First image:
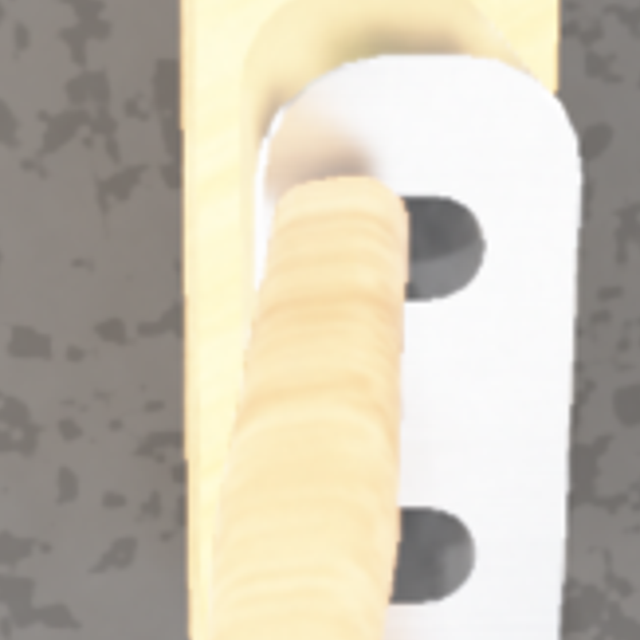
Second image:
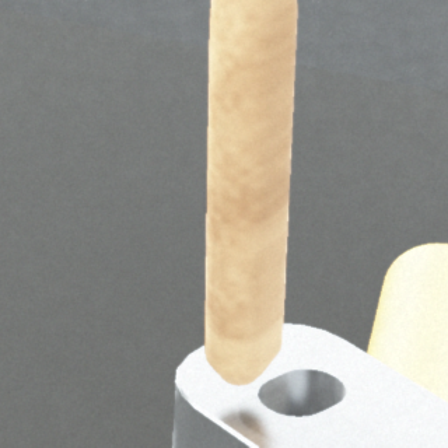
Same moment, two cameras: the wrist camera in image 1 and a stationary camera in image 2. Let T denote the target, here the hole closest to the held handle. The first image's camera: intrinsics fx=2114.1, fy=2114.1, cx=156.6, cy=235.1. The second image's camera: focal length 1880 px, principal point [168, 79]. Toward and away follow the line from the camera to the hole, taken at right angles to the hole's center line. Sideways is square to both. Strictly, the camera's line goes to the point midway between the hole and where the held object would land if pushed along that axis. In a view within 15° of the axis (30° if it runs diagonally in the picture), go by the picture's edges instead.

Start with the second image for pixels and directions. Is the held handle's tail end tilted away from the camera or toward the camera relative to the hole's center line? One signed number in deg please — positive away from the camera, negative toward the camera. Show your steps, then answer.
Leading end at [243, 369]
50 mm back along its center line: [251, 80]
If it were straight, that would be at [264, 55]
The difference has a component of 22.2 px toward the camera
At about 3.0 px/mm, that's 22.2 / 3.0 = 7.4 mm
Its tail end leans asin(7.4 / 50) = 9° that way, so its leading end points away from the camera
=> -9

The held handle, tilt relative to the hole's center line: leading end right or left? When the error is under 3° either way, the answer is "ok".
ok

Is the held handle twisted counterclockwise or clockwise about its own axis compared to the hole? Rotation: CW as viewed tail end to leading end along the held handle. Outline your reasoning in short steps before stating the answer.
Across its leading end, its midline runs from [227, 361] to [258, 377]
Matched to the hole, that would run from [230, 360] to [255, 379]
So it's rolled about 11° counterclockwise
=> Counterclockwise

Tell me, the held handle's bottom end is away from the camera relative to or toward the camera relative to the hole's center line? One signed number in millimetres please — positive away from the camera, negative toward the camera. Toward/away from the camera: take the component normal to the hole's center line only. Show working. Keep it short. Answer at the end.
The second image: leading end at [243, 369], hole at [302, 392]
The first image: leading end at [340, 210], hole at [413, 248]
Let g be the gap along the axis, d the offset away from the second image's camera, and s the offset to the right in the second image
s ≈ -8.9 mm
In the second image it looks 2.4 mm out along the axis: 0.84 g + 0.55 d + 0.01 s = 2.4
In the first image it looks -5.0 mm across the axis (right is positive): 0.92 d + 0.38 s = -5.0
Solving: g = 4.1 mm, d = -1.8 mm
=> -1.8

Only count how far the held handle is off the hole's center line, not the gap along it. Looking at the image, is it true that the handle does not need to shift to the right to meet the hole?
No

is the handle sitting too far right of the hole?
no
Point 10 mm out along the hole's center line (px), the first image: [426, 281]
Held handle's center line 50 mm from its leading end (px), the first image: [312, 461]
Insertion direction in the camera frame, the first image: [0.00, -0.29, 0.96]
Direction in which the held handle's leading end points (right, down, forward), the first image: [0.12, -0.37, 0.92]
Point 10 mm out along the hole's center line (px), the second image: [307, 334]
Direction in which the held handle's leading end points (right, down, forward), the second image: [0.00, 0.84, 0.54]
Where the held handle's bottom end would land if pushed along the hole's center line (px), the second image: [241, 393]
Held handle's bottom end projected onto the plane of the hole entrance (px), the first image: [336, 198]

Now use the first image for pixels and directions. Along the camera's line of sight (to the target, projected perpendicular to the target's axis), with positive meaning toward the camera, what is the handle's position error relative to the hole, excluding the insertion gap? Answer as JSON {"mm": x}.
{"mm": 7.3}

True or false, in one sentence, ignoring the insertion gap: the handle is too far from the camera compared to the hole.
False, it is not too far from the camera.
